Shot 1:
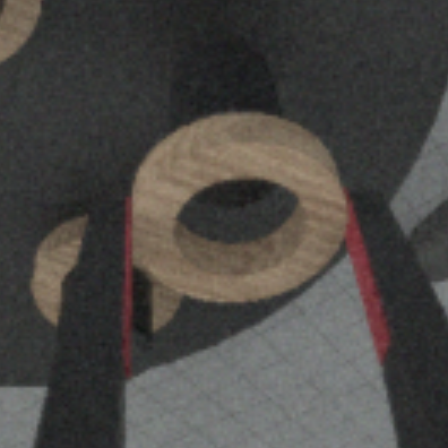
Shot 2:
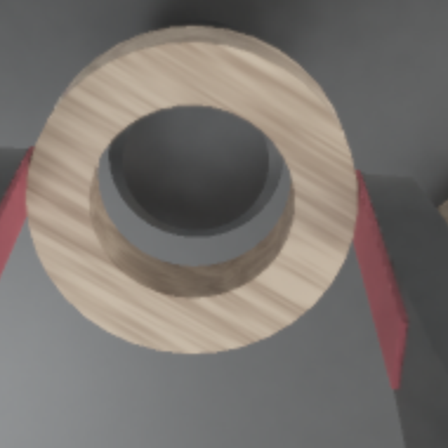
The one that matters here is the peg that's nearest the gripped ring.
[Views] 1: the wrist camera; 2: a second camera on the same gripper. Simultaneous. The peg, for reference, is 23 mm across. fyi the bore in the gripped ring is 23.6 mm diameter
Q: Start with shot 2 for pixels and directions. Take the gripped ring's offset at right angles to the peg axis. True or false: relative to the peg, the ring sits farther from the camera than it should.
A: False
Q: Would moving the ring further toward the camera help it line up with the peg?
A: No
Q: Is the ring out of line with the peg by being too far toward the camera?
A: Yes
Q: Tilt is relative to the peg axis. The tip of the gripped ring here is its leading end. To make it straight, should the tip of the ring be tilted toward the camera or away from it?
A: The tip should be tilted 2° toward the camera.
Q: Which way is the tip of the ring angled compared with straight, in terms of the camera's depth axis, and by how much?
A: Away from the camera, 2°
